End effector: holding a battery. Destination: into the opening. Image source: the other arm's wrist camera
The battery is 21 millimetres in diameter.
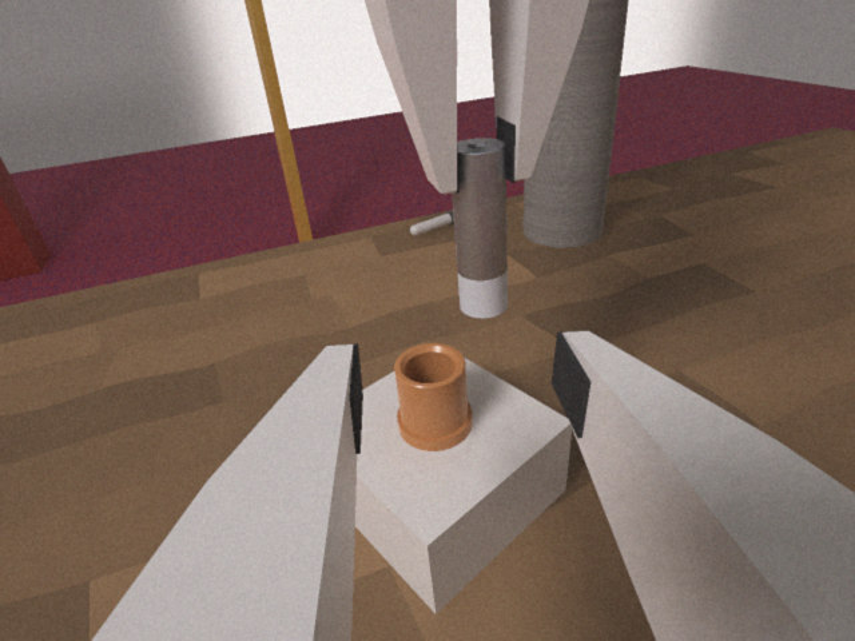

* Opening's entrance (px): (429, 363)
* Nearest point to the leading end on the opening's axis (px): (426, 325)
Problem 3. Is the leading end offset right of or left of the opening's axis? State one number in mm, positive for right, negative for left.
25
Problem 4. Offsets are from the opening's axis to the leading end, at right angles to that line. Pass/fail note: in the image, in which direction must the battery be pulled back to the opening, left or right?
Left
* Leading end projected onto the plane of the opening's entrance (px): (484, 343)
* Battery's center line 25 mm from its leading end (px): (481, 254)
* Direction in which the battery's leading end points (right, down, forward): [0.09, 0.83, 0.55]
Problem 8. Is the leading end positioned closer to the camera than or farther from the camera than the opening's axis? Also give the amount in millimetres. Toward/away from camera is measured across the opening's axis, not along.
13 mm farther
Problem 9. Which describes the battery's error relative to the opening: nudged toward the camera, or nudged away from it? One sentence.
It's nudged away from the camera.
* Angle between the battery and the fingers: 1.1 degrees
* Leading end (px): (483, 305)
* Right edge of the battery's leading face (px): (507, 304)
